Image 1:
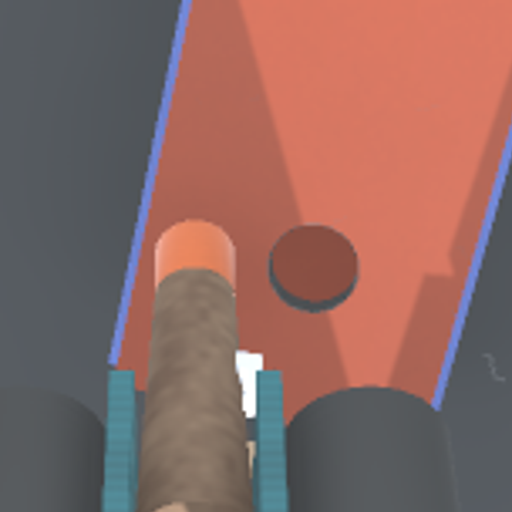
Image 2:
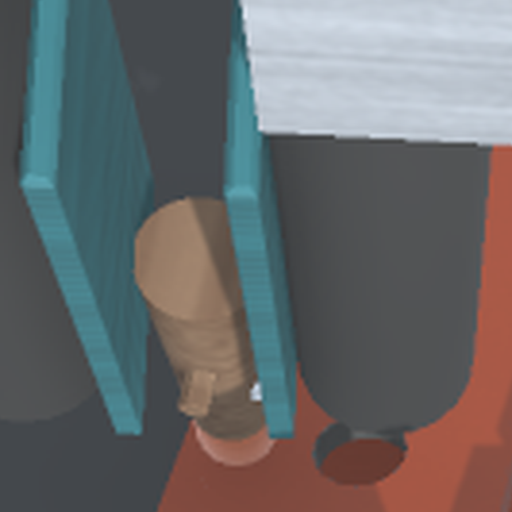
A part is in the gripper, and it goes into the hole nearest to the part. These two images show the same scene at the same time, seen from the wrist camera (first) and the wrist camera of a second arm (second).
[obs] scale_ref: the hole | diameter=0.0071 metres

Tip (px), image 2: (237, 428)
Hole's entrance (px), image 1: (313, 268)
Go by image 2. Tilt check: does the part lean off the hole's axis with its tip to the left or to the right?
Left
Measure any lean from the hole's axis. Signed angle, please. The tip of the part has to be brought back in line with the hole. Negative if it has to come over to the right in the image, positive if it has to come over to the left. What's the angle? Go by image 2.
-2°
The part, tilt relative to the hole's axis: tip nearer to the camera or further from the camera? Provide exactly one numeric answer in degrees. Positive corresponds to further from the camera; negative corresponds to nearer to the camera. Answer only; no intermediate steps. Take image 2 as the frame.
23
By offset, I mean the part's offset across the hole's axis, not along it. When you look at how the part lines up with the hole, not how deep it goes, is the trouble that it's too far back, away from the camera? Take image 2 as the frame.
Yes
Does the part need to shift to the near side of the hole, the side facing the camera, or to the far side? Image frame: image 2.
near
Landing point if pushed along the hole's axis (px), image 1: (196, 245)
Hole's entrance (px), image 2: (359, 449)
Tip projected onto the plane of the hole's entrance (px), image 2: (240, 439)
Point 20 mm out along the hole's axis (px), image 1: (294, 351)
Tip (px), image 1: (194, 250)
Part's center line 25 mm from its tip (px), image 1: (194, 472)
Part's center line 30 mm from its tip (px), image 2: (202, 271)
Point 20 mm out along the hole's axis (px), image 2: (322, 262)
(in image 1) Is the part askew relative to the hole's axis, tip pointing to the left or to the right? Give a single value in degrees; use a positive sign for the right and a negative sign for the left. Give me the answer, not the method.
-12
